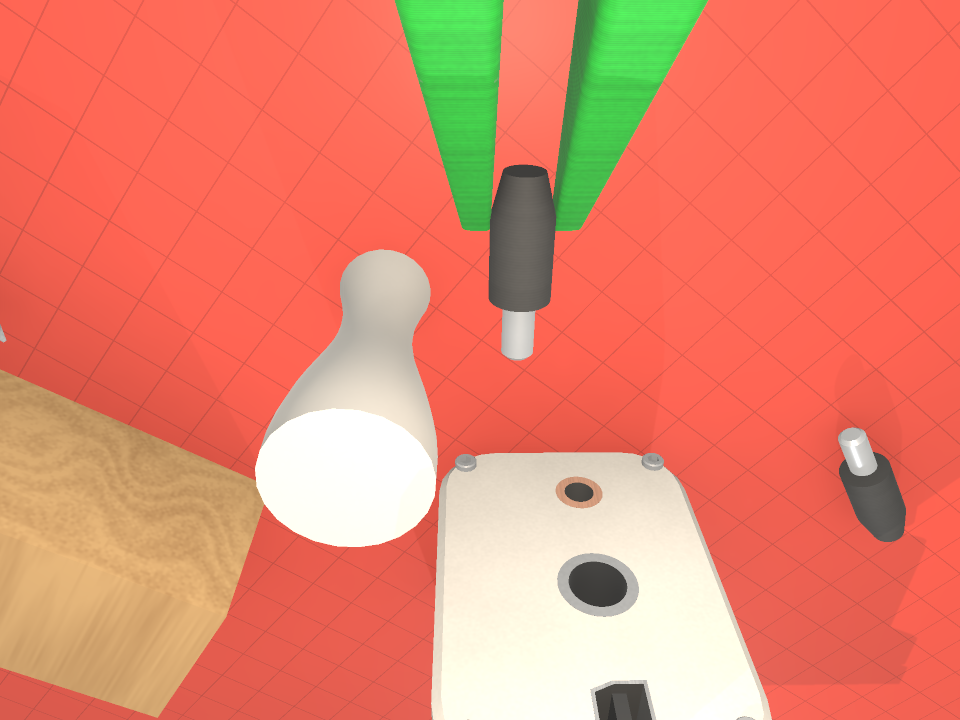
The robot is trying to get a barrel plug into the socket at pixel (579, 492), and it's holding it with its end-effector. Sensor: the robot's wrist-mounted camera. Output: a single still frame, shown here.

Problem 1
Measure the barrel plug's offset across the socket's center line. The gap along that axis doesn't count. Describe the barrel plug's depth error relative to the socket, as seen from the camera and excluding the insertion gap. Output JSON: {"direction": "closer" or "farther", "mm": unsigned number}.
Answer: {"direction": "closer", "mm": 6.0}

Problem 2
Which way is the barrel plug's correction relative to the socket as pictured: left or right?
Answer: Right

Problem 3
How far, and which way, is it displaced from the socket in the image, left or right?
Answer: 13.4 mm left
